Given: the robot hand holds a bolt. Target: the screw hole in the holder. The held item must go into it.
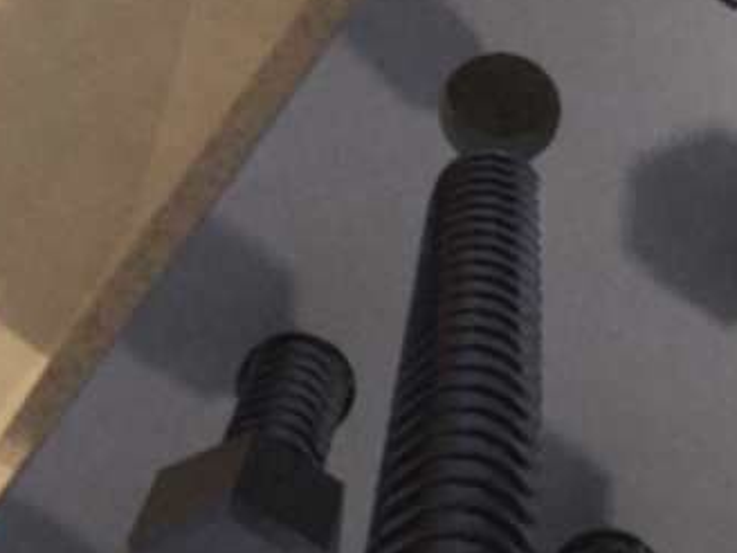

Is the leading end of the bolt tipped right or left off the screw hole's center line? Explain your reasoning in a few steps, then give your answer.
Leading end at [487, 198]
20 mm back along its center line: [468, 397]
If it were straight, that would be at [458, 395]
The difference has a component of 10.2 px right
At about 18.99 px/mm, that's 10.2 / 18.99 = 0.5 mm
Its back end leans asin(0.5 / 20) = 1° that way, so its leading end points left
Final answer: left

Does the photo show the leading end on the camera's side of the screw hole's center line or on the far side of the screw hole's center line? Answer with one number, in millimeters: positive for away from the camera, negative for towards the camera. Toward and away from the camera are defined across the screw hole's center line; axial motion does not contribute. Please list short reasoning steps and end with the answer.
Leading end at [487, 198], screw hole at [499, 110]
Gap along the axis ≈ 10.8 mm
Pushed straight in, it lands at [498, 126]
Its miss has a component of 15.2 px away from the camera
Scale that way ≈ 12.42 px/mm
Offset = 15.2 / 12.42 = 1.2 mm
Final answer: 1.2

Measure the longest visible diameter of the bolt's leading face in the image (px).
113

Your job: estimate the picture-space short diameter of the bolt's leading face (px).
105

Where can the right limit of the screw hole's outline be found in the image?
[560, 119]

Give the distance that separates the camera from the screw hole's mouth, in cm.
10.3 cm
